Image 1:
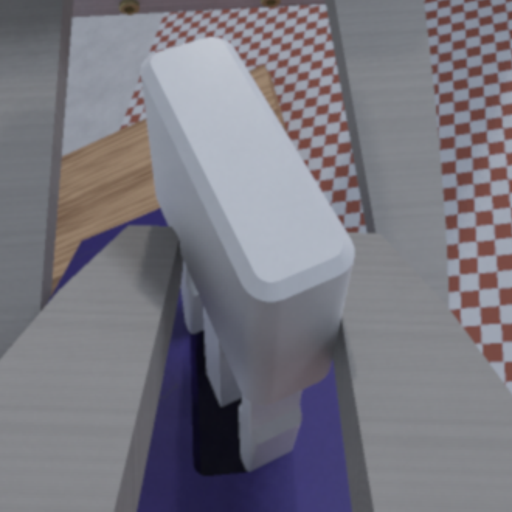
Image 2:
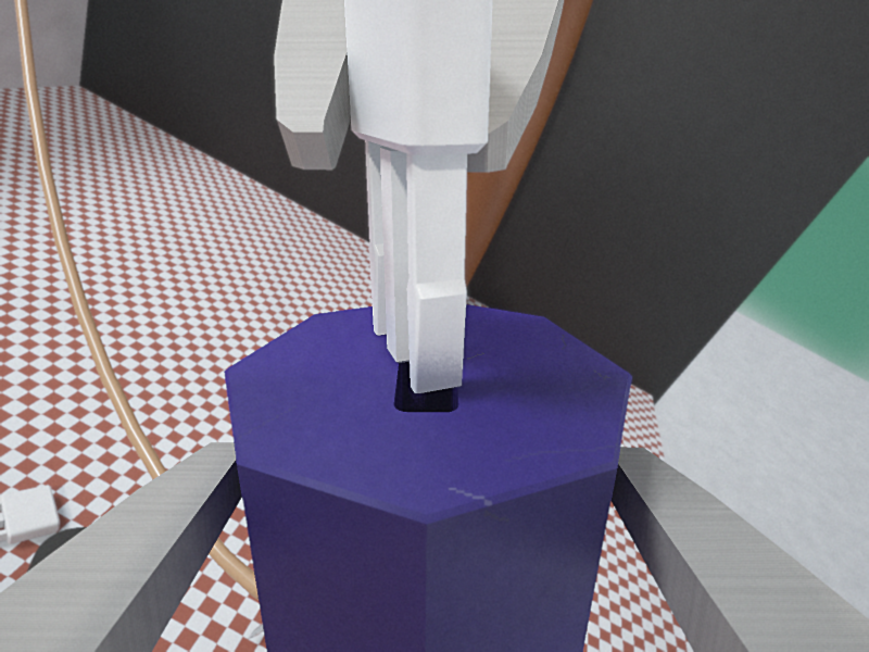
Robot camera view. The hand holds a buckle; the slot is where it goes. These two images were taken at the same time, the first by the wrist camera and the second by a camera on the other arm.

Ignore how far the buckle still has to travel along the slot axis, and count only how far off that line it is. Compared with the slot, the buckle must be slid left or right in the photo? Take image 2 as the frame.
Right
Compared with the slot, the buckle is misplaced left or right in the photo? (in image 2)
Left
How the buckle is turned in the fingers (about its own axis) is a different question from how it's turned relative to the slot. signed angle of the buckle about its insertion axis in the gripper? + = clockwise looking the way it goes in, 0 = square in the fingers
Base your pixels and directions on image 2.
-26.3°
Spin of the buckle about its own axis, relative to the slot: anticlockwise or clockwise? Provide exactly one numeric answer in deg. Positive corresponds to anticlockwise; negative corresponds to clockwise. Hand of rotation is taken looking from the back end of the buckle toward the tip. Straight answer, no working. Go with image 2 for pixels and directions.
19.8
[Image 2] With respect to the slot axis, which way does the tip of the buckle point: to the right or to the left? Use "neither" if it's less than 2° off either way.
neither
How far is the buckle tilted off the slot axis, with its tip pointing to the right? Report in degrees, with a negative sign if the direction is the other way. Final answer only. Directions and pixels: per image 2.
0.8
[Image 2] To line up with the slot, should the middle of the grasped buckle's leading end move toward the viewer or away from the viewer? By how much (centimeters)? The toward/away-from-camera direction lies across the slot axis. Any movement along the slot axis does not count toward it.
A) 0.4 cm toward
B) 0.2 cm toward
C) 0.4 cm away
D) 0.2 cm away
B
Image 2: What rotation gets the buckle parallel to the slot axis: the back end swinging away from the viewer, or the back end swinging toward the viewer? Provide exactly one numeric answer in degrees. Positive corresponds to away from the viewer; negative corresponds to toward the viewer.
-1.0
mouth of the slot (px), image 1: (220,371)
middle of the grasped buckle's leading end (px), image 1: (236,381)
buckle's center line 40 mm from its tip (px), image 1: (237,209)
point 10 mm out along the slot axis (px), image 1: (218,336)
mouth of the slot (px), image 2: (427,362)
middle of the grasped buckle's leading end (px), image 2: (413,354)
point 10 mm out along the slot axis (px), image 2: (427,294)
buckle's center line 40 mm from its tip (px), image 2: (408,30)
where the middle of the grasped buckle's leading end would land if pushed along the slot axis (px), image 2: (413,357)
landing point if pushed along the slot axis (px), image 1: (236,382)
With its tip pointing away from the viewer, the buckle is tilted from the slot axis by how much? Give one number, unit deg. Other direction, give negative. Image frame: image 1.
1.0
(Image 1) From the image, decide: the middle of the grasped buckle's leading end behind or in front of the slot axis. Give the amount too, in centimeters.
in front, 0.2 cm
